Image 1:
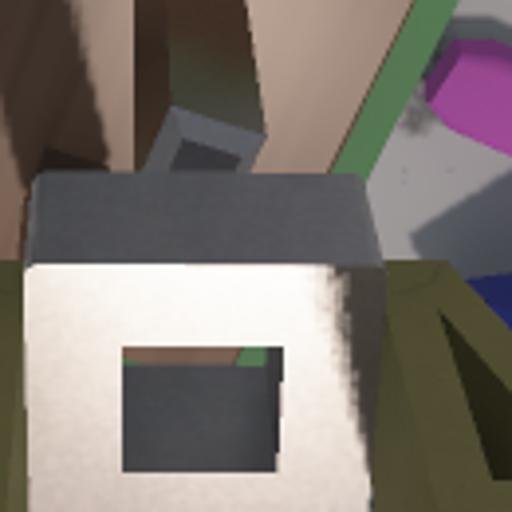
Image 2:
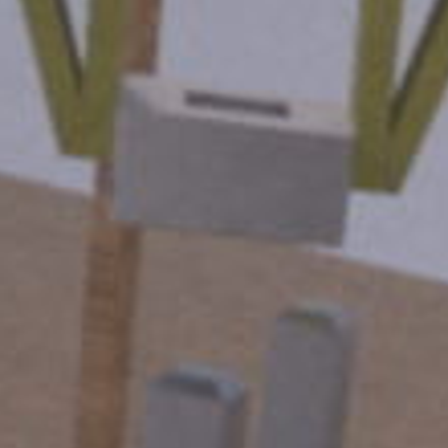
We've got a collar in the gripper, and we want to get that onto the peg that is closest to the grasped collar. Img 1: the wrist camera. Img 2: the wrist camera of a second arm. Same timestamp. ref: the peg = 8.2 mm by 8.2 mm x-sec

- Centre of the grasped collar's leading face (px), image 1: [195, 306]
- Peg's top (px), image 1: [201, 173]
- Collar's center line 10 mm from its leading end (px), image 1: [200, 399]
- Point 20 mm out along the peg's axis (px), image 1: [213, 329]
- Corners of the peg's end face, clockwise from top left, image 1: [183, 138], [242, 157], [218, 207], [160, 189]
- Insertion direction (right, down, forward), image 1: [0.01, -0.43, 0.90]
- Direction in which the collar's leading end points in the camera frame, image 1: [0.01, -0.43, 0.90]
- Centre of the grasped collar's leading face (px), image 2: [227, 213]
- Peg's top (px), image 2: [200, 370]
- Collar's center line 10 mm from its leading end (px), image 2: [236, 114]
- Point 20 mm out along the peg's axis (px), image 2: [219, 177]
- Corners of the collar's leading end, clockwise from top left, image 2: [117, 179], [335, 206], [344, 250], [106, 222]
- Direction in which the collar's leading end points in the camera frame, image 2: [-0.16, 0.94, 0.29]
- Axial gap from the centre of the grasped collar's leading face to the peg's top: 16 mm
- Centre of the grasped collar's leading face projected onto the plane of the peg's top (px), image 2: [211, 369]
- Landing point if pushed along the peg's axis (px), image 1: [187, 182]
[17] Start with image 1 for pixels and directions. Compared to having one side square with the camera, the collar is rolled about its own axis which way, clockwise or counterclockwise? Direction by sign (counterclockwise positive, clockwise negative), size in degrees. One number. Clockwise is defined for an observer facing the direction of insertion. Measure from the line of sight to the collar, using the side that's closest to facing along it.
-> -4
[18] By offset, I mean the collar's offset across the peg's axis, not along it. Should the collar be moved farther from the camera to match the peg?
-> No
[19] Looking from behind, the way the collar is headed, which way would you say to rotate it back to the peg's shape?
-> Clockwise.
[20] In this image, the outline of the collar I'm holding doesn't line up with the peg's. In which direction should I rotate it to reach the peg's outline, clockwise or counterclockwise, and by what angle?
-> Clockwise, 20°.
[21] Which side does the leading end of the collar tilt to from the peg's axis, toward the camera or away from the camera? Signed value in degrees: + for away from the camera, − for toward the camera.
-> 0
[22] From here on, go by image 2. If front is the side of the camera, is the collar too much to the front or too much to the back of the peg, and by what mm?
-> Too much to the back, 1 mm.
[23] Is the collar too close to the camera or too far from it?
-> Too far
